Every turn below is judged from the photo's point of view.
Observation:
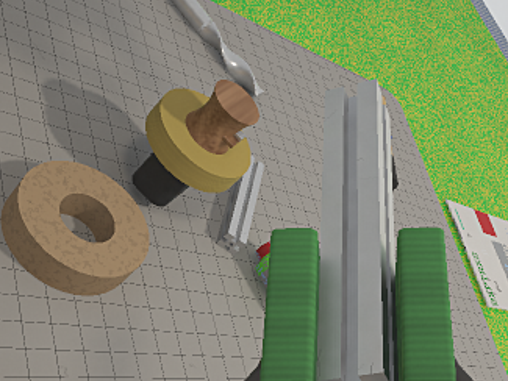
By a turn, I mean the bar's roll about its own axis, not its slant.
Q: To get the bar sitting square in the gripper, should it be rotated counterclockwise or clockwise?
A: Clockwise

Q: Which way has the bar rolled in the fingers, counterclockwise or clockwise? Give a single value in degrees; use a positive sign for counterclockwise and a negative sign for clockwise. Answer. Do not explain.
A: 16
